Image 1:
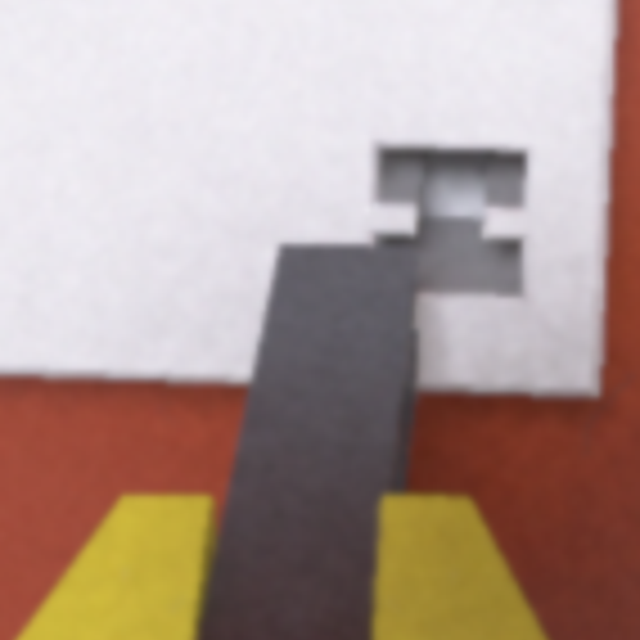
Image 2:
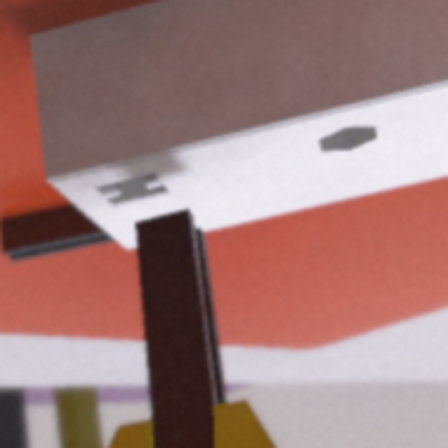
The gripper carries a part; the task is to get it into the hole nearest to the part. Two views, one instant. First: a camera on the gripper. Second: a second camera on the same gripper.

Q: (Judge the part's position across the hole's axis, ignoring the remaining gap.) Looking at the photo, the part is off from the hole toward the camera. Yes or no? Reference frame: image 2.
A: Yes
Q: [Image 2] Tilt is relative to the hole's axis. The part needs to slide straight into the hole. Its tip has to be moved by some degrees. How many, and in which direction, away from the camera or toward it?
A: 13 degrees, toward the camera.
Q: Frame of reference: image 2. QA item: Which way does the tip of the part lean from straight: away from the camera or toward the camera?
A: The tip leans 13° away from the camera.
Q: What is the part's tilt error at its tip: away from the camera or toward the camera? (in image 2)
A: The tip is off by 13° away from the camera.
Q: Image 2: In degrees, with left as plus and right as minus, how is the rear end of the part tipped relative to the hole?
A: +3°
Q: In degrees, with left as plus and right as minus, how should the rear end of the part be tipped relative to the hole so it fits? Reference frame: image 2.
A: -3°
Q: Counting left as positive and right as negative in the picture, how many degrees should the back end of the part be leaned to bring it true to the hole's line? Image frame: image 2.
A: -3°
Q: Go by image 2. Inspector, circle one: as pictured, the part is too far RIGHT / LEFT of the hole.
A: Right
